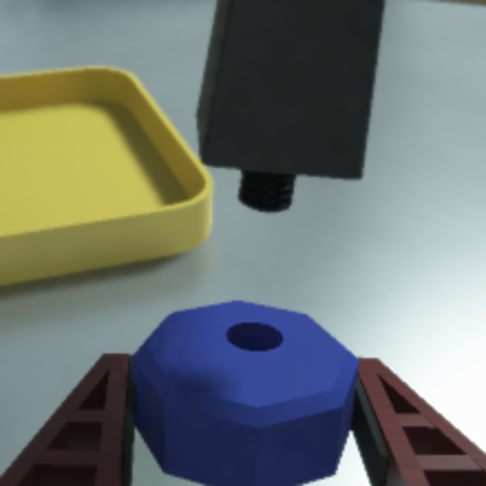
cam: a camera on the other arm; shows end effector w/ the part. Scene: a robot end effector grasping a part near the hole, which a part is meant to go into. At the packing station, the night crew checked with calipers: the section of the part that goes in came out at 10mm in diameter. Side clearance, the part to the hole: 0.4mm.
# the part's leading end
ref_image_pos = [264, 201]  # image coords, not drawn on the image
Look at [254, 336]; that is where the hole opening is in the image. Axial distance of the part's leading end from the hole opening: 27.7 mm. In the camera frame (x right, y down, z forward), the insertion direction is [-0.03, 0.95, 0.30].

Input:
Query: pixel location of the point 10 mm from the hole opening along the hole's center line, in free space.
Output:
[257, 288]
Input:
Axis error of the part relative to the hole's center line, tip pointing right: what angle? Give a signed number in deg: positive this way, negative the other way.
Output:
-5
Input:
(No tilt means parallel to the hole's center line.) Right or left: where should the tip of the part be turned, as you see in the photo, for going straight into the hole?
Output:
right
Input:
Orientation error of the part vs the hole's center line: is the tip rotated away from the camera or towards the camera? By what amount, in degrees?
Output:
away, 4°
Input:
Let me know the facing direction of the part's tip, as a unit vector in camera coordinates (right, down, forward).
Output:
[-0.11, 0.92, 0.37]
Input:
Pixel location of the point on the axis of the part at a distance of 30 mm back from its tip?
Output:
[290, 36]
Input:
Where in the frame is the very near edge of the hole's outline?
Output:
[253, 351]
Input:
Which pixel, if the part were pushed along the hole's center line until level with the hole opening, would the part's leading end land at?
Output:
[255, 340]
